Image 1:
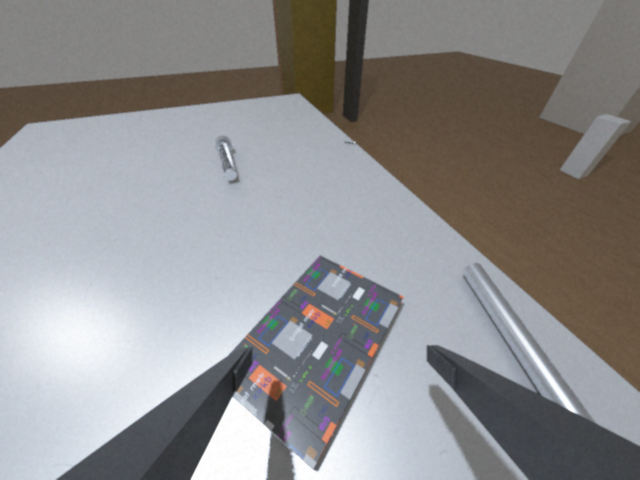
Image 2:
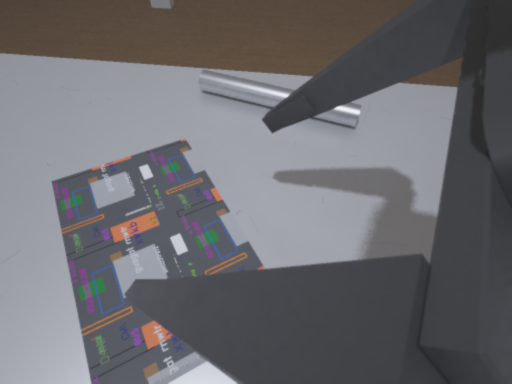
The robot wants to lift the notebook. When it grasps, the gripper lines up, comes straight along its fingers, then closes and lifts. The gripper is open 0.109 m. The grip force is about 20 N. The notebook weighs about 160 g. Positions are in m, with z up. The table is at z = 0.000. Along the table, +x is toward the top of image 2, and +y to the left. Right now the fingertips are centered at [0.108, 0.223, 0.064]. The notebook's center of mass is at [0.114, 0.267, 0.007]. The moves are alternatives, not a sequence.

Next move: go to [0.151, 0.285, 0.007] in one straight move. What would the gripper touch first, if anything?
The notebook

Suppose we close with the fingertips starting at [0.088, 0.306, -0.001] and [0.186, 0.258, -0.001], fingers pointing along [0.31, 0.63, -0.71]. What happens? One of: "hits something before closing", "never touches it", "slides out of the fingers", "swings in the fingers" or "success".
hits something before closing

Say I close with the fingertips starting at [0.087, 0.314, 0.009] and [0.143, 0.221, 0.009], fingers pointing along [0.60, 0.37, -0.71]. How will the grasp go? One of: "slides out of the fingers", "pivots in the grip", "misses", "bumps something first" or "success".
success

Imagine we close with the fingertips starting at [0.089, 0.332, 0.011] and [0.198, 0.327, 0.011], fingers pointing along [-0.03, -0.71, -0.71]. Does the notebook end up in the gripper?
No.

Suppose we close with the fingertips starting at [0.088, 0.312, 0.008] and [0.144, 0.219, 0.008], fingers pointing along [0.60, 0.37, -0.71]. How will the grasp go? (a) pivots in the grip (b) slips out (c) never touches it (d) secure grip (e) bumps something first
d

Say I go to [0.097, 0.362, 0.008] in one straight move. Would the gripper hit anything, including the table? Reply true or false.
true

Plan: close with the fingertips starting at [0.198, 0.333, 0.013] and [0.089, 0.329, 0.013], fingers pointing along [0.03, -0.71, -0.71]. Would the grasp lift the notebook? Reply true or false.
false

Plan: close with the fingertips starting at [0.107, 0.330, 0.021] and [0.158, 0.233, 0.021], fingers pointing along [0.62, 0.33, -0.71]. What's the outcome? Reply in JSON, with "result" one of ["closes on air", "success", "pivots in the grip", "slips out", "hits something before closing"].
{"result": "closes on air"}

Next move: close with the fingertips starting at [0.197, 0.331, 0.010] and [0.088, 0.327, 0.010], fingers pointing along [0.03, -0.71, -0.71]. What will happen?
It slips out of the fingers as they lift.
